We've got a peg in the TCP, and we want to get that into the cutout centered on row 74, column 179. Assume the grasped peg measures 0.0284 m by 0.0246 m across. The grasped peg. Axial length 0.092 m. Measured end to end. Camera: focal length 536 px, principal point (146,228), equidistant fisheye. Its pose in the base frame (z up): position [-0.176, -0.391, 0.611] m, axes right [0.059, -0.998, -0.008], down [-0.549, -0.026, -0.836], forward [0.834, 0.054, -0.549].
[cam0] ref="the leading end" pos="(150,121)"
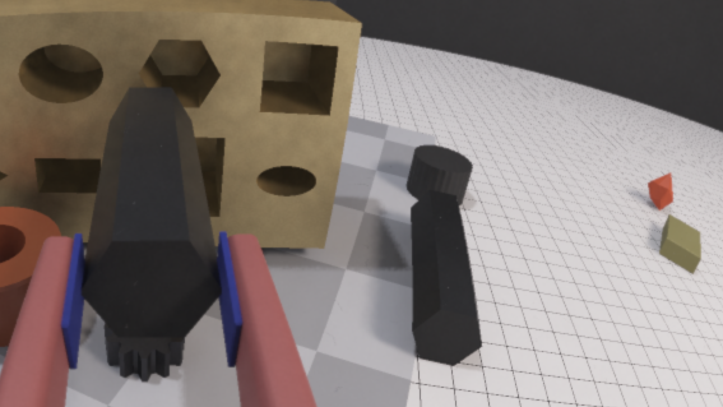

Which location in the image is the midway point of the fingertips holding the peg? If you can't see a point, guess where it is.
(150,254)

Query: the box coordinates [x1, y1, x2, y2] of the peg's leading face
[111, 87, 189, 153]

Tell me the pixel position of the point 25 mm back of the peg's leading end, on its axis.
(150,150)

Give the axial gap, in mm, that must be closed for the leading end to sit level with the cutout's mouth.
14 mm

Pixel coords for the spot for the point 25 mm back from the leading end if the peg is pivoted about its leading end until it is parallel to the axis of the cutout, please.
(146,151)

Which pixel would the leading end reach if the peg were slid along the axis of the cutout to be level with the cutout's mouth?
(152,106)

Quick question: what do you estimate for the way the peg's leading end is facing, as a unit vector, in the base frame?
[1.00, 0.05, -0.01]

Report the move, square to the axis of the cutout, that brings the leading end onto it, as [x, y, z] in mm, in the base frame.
[0.0, -9.8, 12.8]

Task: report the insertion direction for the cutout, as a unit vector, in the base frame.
[1.00, 0.00, 0.00]

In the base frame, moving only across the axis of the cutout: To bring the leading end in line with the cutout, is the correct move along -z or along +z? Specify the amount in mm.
13 mm +z

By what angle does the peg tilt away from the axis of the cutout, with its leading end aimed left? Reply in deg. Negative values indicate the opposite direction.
3

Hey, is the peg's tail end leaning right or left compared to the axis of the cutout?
right

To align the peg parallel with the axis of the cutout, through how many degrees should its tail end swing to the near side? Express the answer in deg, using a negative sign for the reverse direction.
-1

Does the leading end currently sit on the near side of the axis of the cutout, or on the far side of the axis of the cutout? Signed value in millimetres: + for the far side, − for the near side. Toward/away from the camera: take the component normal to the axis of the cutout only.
13

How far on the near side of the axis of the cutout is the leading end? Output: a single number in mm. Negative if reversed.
-13

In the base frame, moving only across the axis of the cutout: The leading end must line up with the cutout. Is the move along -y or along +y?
-y
